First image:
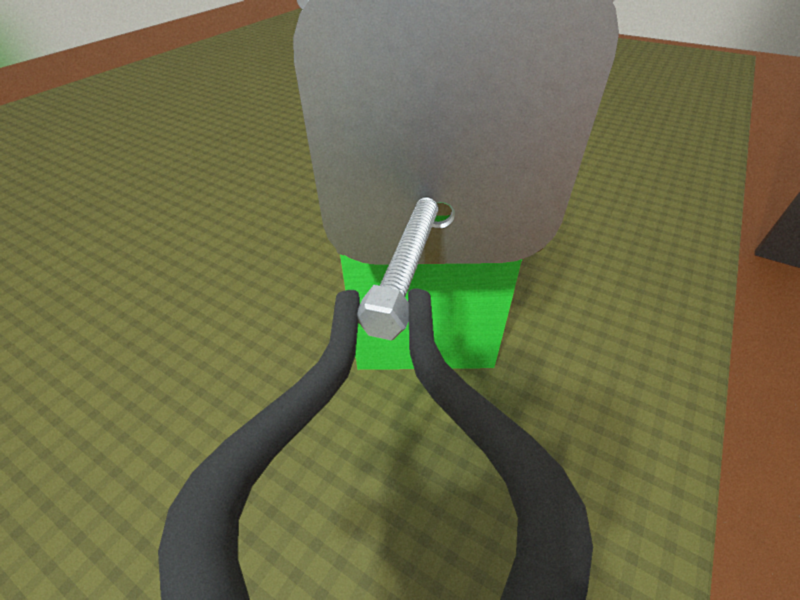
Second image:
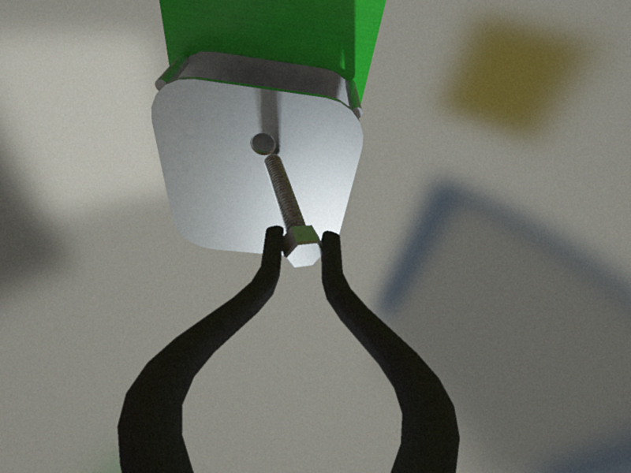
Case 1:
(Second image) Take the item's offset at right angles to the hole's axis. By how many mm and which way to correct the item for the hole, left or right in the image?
5 mm left

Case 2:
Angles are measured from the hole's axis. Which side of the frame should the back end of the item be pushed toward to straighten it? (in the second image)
Left

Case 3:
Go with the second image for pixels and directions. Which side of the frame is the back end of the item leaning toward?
Right

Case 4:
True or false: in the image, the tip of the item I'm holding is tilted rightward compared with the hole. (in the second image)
False

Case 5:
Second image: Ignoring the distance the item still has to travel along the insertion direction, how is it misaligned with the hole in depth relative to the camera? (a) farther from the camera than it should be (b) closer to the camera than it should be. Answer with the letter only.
a
